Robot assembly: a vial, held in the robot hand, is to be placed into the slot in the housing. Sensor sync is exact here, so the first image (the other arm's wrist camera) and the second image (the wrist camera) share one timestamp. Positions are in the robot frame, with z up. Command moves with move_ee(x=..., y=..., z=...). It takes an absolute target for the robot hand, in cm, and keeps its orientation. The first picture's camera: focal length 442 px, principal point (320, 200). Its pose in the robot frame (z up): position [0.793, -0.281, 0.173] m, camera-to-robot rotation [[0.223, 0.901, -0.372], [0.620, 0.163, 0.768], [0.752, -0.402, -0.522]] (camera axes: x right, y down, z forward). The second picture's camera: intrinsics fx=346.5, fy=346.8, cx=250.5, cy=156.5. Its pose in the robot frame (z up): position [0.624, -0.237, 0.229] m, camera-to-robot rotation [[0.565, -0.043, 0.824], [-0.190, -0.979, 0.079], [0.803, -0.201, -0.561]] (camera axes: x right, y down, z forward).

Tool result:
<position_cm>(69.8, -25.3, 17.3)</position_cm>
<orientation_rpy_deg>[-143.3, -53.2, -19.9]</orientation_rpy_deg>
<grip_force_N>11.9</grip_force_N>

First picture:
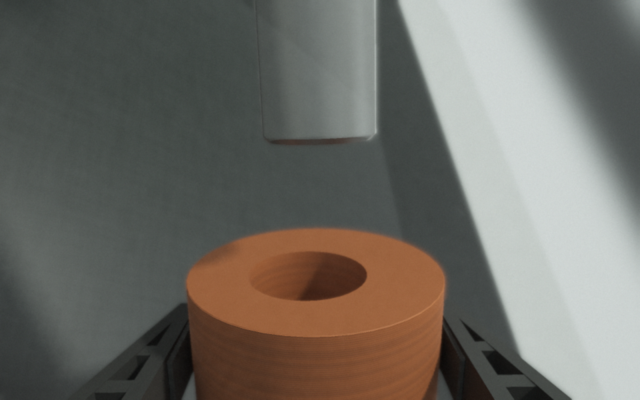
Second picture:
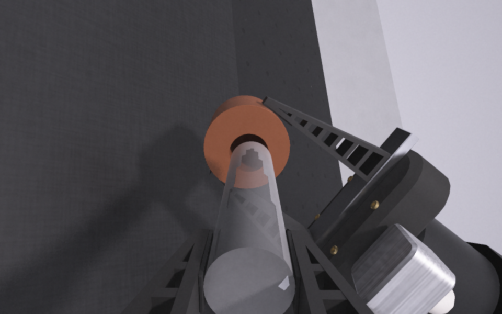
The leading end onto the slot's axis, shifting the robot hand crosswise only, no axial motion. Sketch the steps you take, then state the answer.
Now at (69.8, -25.3, 17.3)
Move by (0.0, -0.2, -0.1)
x: 69.8 + 0.0 = 69.8
y: -25.3 - 0.2 = -25.5
z: 17.3 - 0.1 = 17.2
Final answer: move_ee(x=69.8, y=-25.5, z=17.2)
